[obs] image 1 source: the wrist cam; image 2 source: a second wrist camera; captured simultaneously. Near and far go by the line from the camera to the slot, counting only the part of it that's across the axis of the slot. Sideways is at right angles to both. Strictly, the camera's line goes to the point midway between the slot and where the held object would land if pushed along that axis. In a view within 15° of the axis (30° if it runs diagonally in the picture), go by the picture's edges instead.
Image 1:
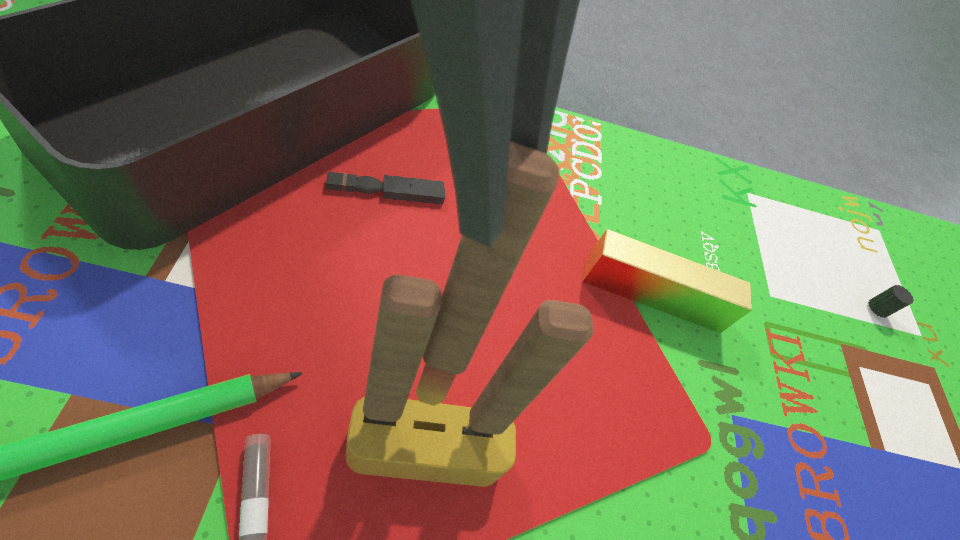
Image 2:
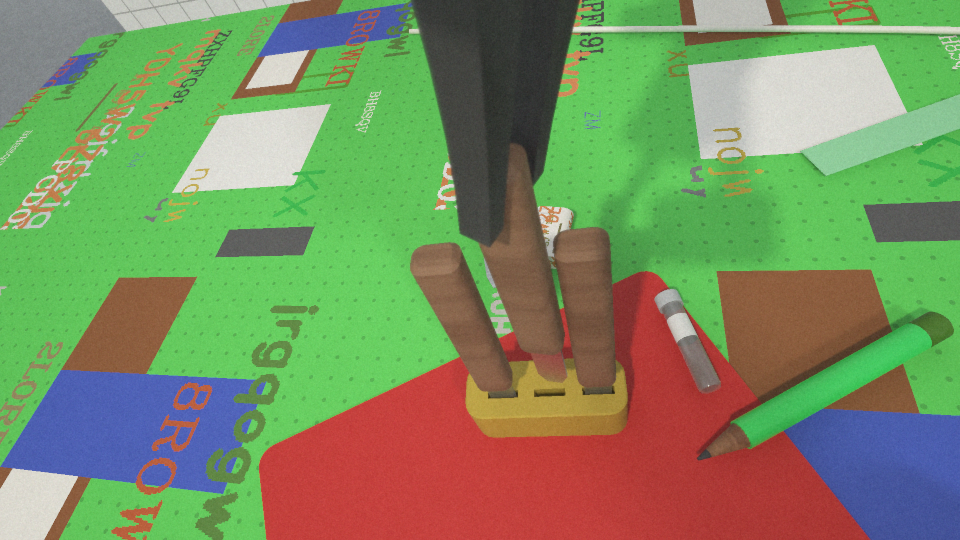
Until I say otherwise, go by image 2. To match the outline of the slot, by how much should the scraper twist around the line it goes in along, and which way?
Anticlockwise, 10°.

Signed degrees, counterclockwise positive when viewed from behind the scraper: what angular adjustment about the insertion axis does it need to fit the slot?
+10

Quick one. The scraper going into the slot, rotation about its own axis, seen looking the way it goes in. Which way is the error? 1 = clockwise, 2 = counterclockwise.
1

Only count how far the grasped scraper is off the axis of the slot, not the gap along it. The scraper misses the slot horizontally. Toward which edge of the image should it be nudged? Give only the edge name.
left

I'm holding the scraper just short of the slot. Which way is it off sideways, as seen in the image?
Right.

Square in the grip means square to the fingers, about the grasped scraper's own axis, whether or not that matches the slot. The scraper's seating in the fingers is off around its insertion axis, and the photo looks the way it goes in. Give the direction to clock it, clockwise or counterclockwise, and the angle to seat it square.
clockwise, 17°

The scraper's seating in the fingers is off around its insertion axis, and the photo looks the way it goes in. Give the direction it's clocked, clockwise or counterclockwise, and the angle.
counterclockwise, 17°

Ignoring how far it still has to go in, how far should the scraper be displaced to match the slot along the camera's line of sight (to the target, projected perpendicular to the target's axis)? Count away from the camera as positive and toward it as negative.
+3.8 mm

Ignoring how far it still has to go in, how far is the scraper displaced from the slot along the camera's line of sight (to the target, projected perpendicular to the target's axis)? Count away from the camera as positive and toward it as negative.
-3.8 mm

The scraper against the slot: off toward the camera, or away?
toward the camera

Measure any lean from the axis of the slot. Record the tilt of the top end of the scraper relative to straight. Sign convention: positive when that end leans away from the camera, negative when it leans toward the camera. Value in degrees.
-3°

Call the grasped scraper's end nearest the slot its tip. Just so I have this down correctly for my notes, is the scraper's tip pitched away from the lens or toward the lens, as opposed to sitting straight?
Away
